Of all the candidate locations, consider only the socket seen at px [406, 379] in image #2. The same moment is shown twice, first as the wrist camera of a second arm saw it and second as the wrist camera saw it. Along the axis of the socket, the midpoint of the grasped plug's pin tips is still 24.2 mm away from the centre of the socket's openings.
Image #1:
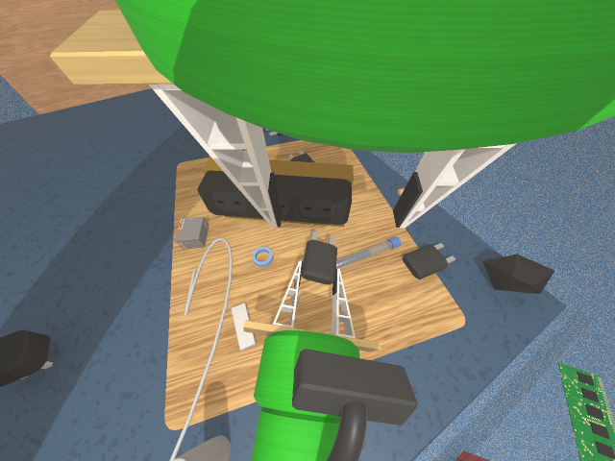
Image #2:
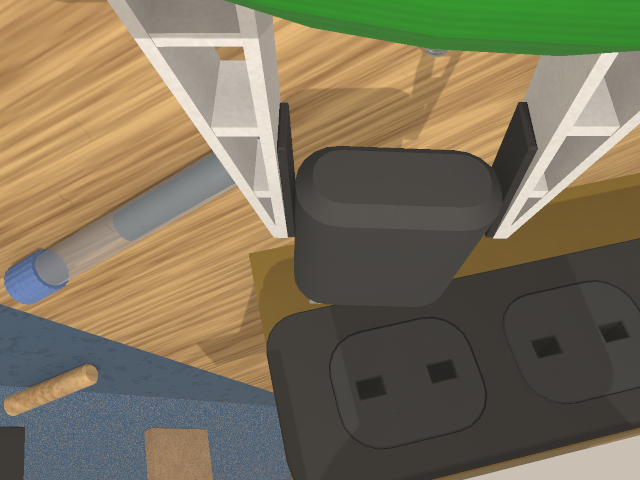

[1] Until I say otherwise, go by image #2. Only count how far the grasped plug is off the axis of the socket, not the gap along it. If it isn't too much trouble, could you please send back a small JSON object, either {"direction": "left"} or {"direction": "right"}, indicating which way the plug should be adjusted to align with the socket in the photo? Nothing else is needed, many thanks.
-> {"direction": "right"}
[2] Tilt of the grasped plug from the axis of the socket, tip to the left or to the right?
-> Left
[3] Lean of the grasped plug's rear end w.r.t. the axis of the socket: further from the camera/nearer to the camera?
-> Nearer
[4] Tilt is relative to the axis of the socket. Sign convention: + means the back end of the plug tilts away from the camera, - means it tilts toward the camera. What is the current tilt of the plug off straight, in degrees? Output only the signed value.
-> -3
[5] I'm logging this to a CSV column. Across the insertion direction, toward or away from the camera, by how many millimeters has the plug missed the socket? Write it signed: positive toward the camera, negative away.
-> -10.7
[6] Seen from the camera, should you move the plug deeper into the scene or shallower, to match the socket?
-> Shallower
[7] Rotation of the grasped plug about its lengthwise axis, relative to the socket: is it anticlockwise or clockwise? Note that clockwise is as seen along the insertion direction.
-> Clockwise
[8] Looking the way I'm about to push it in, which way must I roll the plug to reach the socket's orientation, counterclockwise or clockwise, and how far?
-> Counterclockwise, 14°.
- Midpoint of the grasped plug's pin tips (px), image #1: (323, 234)
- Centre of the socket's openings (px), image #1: (317, 209)
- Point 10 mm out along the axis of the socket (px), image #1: (316, 215)
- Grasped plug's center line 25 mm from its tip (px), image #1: (321, 251)
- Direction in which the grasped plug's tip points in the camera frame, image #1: [0.15, -0.75, 0.64]
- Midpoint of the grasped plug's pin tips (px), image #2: (361, 298)
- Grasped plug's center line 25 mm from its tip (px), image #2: (373, 262)
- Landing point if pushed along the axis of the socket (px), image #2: (357, 330)
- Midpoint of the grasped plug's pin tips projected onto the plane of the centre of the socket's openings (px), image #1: (325, 219)
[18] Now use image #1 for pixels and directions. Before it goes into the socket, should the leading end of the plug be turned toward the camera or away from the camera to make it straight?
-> toward
